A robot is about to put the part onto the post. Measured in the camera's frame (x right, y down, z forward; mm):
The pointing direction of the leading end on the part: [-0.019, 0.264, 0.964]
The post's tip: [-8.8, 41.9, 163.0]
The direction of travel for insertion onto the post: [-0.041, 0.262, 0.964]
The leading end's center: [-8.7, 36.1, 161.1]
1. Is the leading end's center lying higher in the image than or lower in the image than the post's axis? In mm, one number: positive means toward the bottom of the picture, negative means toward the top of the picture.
-5.1
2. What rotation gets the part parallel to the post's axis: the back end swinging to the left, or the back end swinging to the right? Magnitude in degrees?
1° right
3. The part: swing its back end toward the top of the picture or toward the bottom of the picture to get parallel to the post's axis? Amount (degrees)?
0°
